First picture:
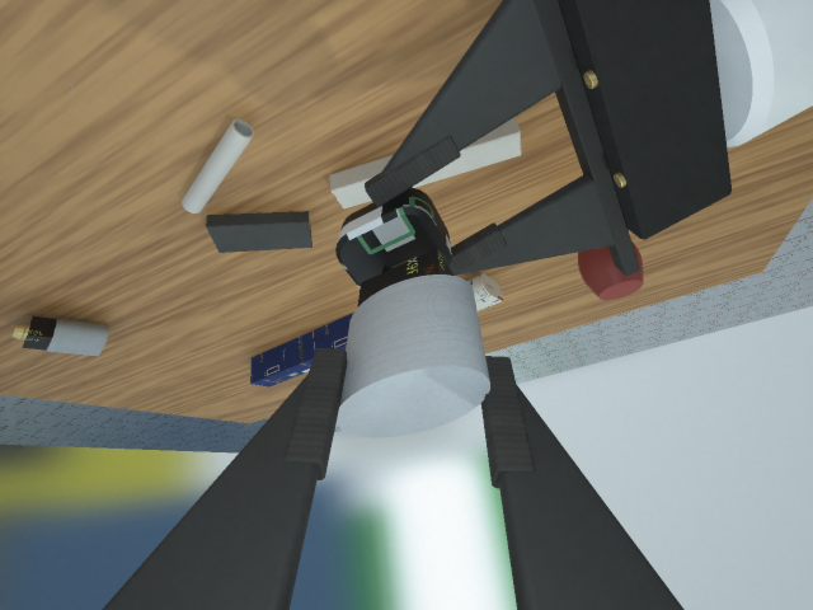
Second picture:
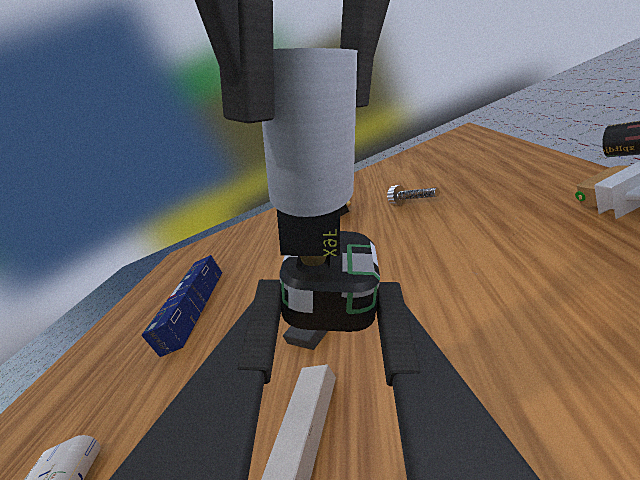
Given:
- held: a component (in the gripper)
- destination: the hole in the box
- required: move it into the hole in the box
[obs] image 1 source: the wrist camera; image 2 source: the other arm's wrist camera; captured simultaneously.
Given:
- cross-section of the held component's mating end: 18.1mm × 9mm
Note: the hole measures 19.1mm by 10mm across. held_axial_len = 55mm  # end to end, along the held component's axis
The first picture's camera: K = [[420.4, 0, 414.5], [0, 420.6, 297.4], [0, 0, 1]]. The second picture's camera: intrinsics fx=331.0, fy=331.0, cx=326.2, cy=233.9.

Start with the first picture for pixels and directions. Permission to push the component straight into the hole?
Yes. It's lined up and straight, so slide it straight in.
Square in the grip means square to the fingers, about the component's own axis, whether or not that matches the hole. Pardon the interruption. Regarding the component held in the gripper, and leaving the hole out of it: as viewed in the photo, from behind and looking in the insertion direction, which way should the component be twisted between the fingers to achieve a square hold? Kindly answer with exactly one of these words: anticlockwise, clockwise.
clockwise
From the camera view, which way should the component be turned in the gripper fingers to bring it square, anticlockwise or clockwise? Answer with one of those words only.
clockwise
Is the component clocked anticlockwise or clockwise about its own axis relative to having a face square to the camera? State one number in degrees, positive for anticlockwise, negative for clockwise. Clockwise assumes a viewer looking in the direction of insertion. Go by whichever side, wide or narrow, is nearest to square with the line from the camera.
29
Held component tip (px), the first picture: [409, 268]
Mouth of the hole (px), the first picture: [408, 267]
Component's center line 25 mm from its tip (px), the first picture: [409, 320]
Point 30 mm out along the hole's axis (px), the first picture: [406, 327]
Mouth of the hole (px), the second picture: [314, 257]
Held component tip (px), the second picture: [314, 253]
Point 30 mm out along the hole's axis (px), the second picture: [315, 161]
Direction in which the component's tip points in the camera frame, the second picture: [0.01, 0.89, 0.46]
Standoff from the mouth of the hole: 1.4 mm
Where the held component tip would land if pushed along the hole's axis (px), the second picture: [314, 257]
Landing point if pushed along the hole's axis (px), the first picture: [409, 266]
